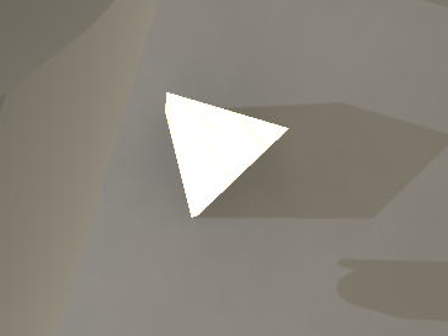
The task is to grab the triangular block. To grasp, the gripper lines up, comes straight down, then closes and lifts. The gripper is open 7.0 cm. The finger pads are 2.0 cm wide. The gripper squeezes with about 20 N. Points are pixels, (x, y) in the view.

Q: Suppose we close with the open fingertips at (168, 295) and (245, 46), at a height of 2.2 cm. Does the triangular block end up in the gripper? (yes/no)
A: yes
